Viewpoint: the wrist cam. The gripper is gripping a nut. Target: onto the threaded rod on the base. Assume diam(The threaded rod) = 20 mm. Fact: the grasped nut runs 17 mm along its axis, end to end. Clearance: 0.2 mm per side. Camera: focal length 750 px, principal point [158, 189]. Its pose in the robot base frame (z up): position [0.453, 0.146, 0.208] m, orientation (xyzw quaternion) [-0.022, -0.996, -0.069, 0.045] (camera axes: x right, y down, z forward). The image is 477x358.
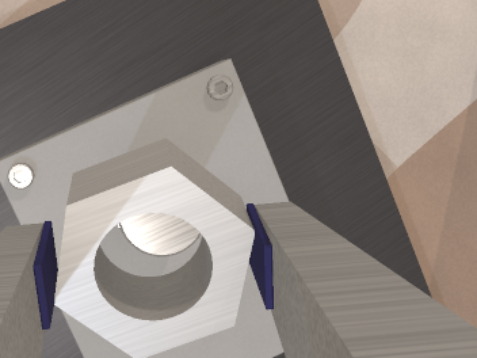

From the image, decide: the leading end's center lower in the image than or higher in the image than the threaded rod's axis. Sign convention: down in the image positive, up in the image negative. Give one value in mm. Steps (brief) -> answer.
Leading end at [150, 229], threaded rod at [162, 213]
Gap along the axis ≈ 14.1 mm
Pushed straight on, it lands at [144, 216]
Its miss has a component of 3.4 px down in the image
Scale that way ≈ 4.68 px/mm
Offset = 3.4 / 4.68 = 0.7 mm
So: 0.7

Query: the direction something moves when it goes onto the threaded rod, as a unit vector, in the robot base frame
[0.00, 0.00, -1.00]

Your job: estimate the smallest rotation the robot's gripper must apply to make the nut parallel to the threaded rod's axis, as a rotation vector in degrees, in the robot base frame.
[12, -3, 0]

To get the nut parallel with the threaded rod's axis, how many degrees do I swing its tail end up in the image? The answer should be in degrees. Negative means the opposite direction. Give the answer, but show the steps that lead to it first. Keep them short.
Leading end at [150, 229]
10 mm back along its center line: [151, 250]
If it were straight, that would be at [154, 239]
The difference has a component of 11.6 px down in the image
At about 5.47 px/mm, that's 11.6 / 5.47 = 2.1 mm
Its tail end leans asin(2.1 / 10) = 12° that way, so its leading end points up in the image
So: 12

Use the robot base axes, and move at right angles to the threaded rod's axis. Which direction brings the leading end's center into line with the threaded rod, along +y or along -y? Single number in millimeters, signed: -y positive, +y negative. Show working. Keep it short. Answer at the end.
Move right ≈ 3.9 mm, along [-1.00, 0.04, 0.00]
Move down in the image ≈ -0.7 mm, along [0.04, 1.00, 0.00]
y: 3.9 × 0.04 + -0.7 × 1.0 = -0.5 mm
So: 0.5

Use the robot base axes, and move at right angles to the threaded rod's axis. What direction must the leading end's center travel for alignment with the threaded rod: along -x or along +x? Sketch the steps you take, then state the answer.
Move right ≈ 3.9 mm, along [-1.00, 0.04, 0.00]
Move down in the image ≈ -0.7 mm, along [0.04, 1.00, 0.00]
x: 3.9 × -1.0 + -0.7 × 0.04 = -3.9 mm
So: -x

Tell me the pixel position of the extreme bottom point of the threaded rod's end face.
[162, 254]

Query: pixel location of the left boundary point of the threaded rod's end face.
[120, 213]

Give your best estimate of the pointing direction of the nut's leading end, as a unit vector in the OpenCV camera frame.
[-0.04, -0.34, 0.94]

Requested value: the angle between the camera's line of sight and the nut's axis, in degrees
23
